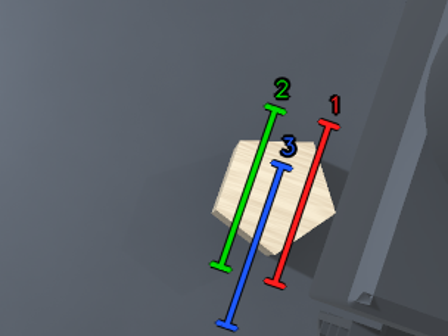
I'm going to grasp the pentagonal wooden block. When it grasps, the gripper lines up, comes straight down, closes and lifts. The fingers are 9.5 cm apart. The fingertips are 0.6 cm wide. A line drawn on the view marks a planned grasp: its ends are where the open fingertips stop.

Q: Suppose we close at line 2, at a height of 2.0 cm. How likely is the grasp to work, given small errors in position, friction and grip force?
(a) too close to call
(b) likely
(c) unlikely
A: b
